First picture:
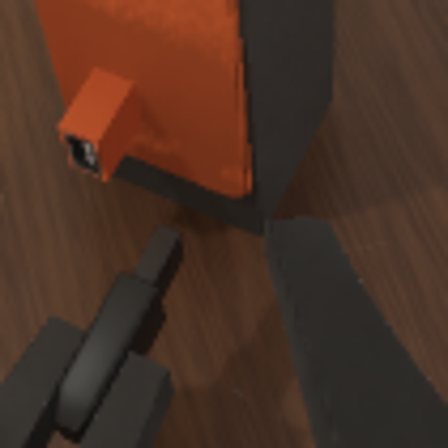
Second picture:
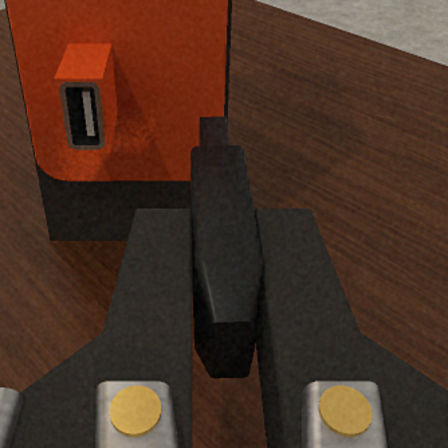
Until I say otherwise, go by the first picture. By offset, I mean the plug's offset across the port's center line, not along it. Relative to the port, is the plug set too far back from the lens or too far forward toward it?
Too far forward toward the lens, 7.0 mm.

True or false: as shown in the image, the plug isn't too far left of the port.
True

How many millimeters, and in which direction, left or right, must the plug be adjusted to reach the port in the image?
22.8 mm, left

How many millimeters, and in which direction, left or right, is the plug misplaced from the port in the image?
22.8 mm, right
